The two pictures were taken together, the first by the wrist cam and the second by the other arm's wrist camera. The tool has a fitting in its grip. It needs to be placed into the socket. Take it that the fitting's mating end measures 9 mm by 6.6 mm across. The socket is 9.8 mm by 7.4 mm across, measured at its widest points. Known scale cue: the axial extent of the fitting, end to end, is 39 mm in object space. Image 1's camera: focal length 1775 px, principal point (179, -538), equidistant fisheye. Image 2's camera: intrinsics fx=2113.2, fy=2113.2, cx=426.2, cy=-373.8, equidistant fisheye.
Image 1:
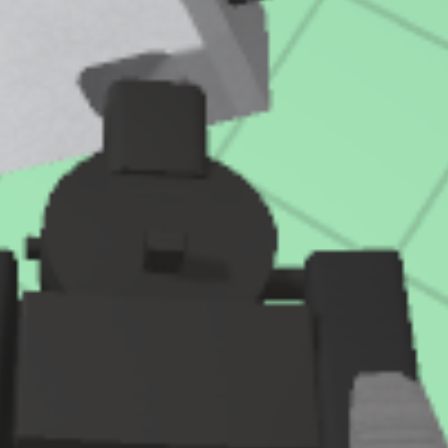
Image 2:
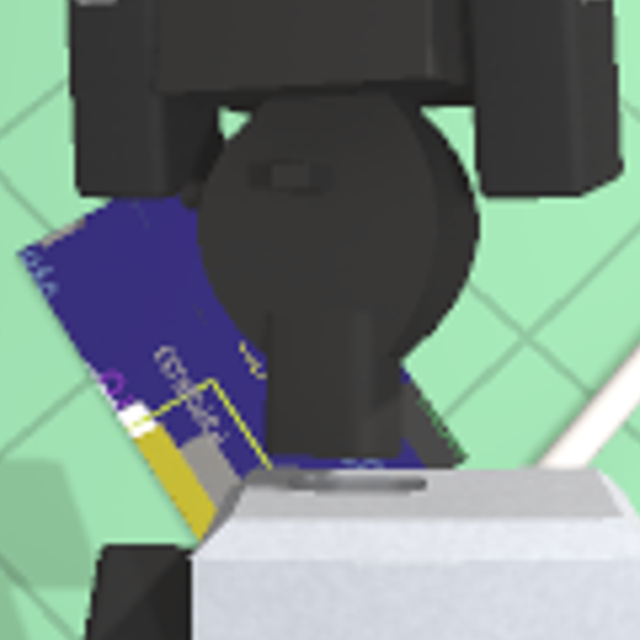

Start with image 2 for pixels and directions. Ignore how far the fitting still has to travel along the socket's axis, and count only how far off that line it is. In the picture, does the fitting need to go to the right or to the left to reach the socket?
It needs to go to the right.
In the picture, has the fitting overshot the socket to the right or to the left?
It has overshot to the left.
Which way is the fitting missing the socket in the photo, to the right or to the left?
It's missing it to the left.
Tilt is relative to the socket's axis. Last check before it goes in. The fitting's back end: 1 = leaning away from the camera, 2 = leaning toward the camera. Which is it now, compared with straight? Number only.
1
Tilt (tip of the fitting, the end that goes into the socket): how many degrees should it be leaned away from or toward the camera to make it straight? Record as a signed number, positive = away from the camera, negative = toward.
6.6°
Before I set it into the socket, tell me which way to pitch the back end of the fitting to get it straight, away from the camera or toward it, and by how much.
Toward the camera by 6.6°
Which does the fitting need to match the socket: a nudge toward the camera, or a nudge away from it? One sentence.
It needs a nudge toward the camera.
